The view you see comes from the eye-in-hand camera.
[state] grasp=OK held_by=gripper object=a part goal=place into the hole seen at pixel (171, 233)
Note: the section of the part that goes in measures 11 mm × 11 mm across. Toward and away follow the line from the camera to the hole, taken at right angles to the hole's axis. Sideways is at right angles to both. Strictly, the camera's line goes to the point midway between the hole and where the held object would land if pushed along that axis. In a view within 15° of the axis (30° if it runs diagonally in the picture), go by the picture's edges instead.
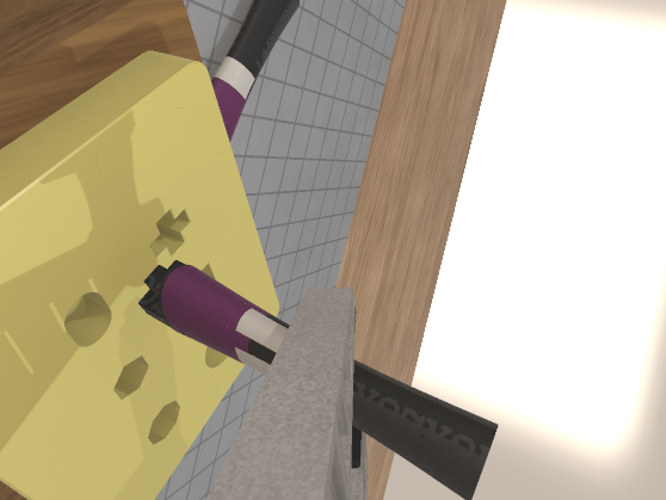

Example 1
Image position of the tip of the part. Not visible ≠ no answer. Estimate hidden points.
[160, 285]
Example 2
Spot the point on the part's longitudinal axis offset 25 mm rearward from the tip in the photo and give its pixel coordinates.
[257, 338]
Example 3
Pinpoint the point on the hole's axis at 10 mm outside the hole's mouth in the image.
[206, 246]
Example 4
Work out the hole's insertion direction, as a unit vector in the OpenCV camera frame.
[-0.91, -0.24, 0.34]
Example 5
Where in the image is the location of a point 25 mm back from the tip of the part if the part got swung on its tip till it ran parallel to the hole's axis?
[261, 328]
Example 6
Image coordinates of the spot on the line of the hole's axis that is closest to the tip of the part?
[197, 243]
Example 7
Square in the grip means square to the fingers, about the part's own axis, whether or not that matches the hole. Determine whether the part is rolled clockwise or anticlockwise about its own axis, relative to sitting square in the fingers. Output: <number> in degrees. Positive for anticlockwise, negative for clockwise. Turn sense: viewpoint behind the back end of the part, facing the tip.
+12.9
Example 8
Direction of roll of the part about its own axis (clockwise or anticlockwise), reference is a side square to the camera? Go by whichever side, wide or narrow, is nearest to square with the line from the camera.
clockwise
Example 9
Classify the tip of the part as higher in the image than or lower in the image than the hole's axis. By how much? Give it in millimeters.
10.7 mm lower
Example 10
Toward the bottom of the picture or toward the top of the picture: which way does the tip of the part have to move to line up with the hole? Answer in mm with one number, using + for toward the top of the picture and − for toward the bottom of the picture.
+10.7
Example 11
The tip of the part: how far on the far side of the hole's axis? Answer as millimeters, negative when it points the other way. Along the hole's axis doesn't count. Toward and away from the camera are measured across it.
-5.0
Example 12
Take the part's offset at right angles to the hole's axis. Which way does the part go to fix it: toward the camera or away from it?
Away from the camera, 5.0 mm.
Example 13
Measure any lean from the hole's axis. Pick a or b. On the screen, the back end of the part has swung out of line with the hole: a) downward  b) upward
a
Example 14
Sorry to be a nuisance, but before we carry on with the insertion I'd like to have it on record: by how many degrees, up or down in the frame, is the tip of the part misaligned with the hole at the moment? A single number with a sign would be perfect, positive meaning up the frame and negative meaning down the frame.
+4.7°
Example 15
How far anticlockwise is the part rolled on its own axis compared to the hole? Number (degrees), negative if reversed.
+7.1
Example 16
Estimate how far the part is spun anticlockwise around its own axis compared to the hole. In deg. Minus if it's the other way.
+7.1
